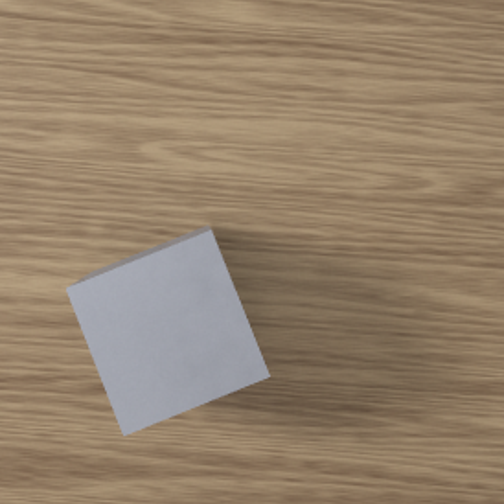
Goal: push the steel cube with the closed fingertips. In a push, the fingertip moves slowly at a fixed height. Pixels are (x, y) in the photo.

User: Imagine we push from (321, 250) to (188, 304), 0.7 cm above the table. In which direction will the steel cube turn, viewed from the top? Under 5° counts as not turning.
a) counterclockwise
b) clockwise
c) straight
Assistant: c
